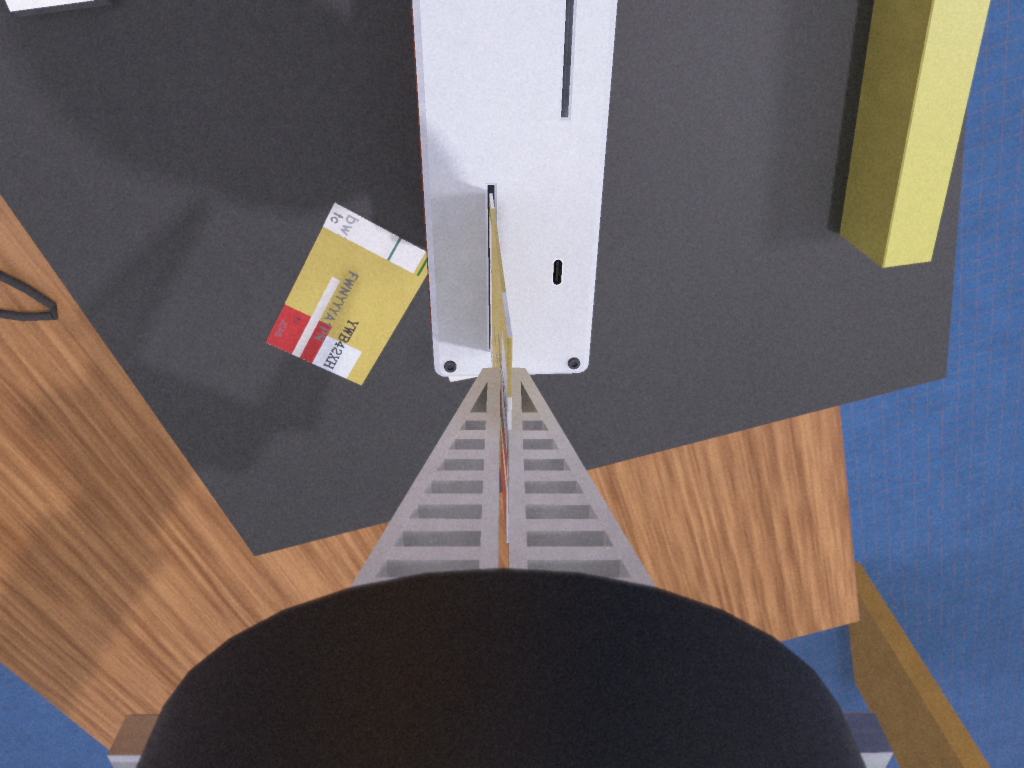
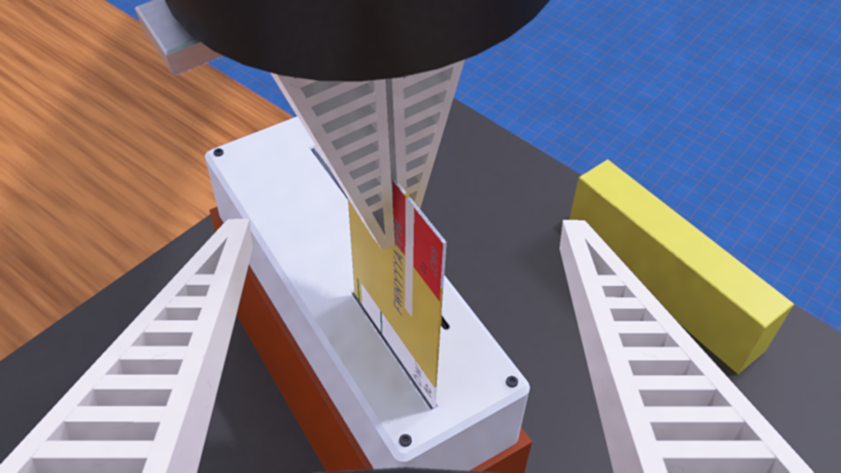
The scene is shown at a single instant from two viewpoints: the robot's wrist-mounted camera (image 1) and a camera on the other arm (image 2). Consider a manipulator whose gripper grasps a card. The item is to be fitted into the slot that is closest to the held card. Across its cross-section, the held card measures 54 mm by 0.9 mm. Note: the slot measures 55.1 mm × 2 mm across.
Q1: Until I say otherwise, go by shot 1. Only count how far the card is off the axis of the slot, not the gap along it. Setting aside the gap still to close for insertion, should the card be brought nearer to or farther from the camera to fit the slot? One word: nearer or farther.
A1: nearer
